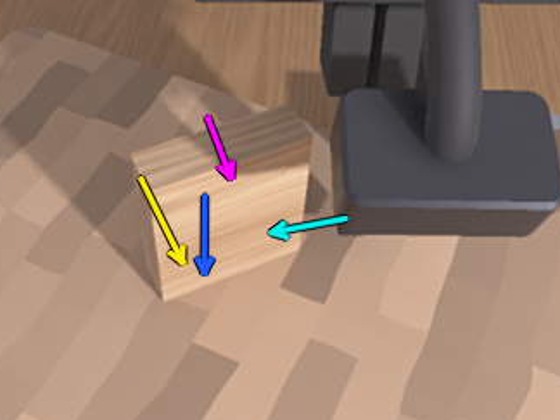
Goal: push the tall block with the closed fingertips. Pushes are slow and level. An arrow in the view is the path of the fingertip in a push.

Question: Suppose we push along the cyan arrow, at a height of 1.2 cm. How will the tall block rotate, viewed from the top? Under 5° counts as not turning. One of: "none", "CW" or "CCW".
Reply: none
